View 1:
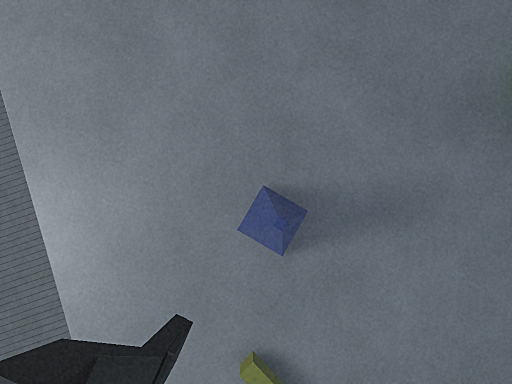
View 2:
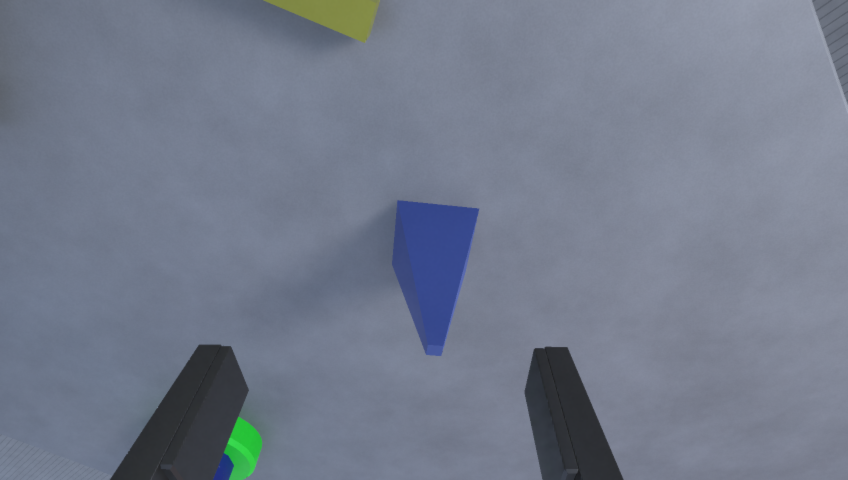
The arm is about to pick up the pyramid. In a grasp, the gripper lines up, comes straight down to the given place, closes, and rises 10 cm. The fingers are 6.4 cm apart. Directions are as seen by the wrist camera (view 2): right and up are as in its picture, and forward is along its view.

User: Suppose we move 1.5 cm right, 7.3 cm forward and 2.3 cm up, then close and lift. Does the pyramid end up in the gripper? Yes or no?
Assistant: No
